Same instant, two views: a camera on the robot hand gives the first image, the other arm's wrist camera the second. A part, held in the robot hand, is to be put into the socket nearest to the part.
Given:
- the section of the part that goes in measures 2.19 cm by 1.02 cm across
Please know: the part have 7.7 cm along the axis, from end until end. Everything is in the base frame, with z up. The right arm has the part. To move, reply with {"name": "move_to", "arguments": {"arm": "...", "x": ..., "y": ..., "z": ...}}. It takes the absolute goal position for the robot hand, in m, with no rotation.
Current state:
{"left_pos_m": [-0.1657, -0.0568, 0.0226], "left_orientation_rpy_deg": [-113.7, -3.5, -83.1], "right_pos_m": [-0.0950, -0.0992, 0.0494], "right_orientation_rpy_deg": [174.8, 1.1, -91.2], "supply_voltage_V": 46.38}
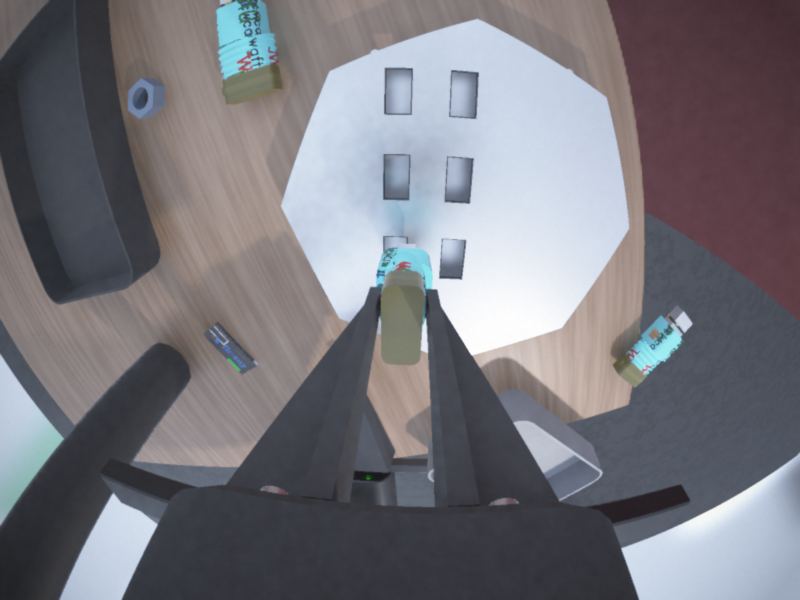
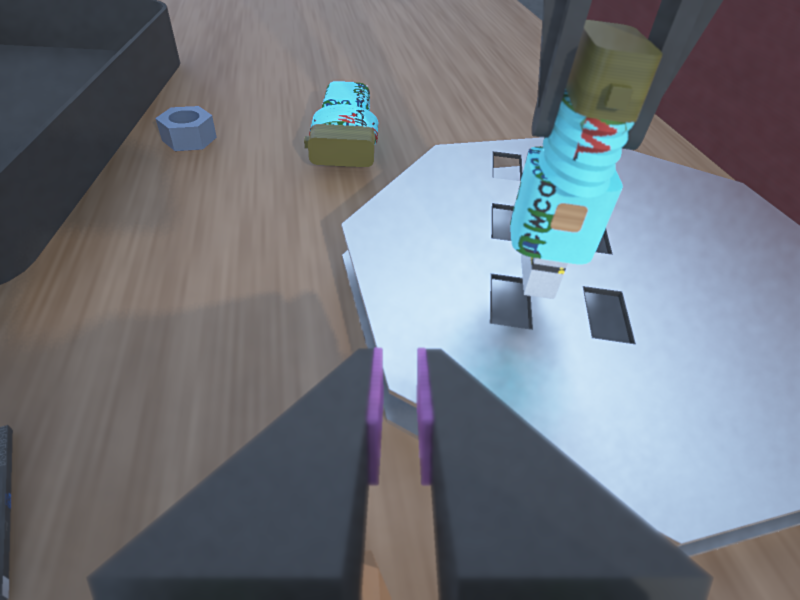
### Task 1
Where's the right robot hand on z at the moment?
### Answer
0.0494 m
